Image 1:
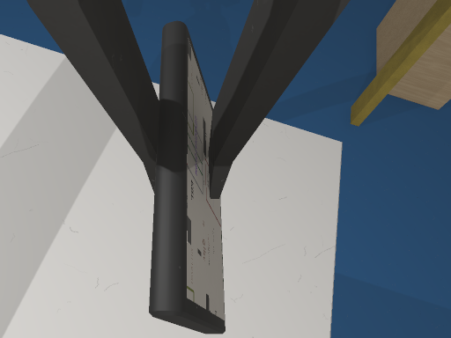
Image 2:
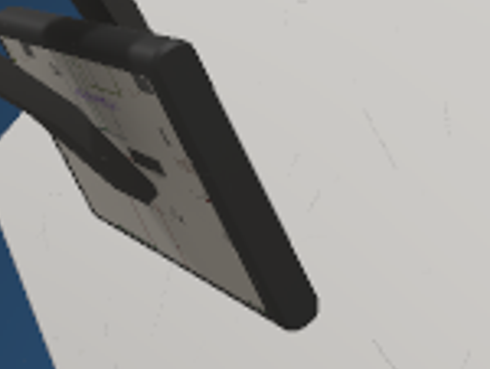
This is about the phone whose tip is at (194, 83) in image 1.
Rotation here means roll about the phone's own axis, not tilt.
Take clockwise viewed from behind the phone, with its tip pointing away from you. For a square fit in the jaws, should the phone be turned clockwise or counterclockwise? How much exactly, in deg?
16 degrees clockwise
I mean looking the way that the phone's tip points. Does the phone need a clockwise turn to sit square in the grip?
Yes
